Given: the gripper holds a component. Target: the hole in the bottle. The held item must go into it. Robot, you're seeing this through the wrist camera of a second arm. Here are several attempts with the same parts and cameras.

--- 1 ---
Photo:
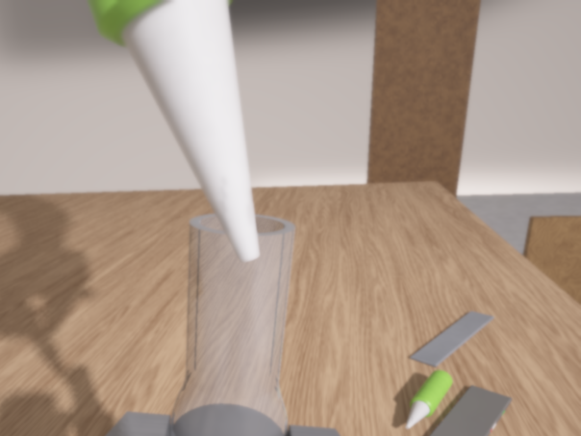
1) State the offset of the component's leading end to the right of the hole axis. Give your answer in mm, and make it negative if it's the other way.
1.2

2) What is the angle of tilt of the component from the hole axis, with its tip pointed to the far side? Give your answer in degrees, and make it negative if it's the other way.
-4

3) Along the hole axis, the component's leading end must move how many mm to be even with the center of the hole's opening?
0.5 mm

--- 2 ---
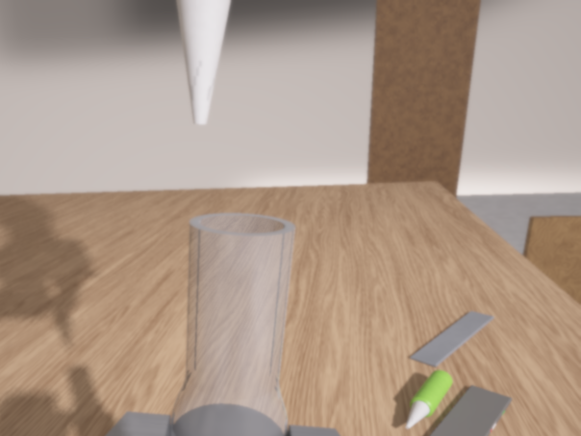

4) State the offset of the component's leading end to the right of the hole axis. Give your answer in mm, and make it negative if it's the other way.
-6.6

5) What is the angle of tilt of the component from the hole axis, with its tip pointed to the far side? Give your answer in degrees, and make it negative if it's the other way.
0

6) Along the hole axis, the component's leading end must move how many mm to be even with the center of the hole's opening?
12.4 mm

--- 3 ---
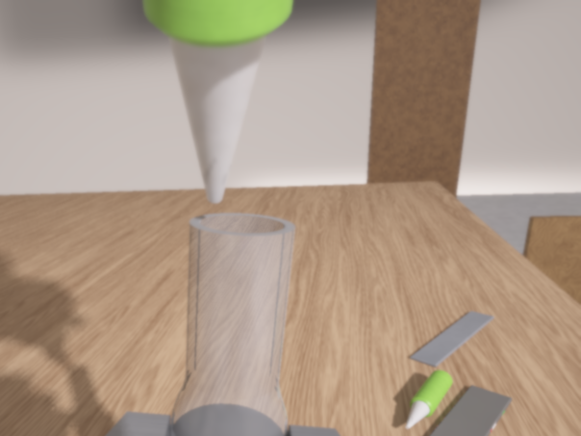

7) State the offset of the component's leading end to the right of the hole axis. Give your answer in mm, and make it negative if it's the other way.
-3.8

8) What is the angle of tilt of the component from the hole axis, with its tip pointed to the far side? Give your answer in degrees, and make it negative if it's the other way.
34

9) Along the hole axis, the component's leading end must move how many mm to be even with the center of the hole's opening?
3.5 mm

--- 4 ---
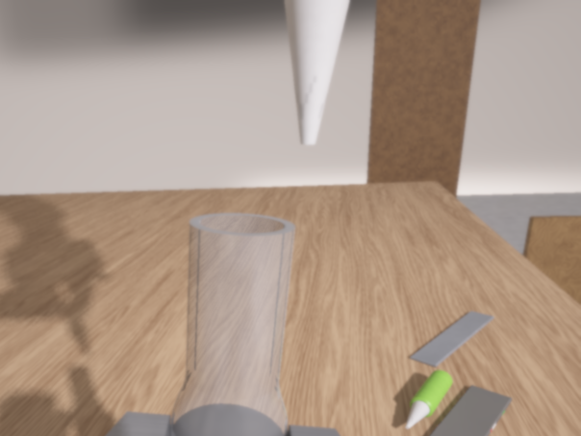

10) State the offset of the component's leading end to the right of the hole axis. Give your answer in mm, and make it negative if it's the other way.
7.9

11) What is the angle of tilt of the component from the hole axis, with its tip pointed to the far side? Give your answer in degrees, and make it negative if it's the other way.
3

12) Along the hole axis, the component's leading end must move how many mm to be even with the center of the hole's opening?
10.4 mm
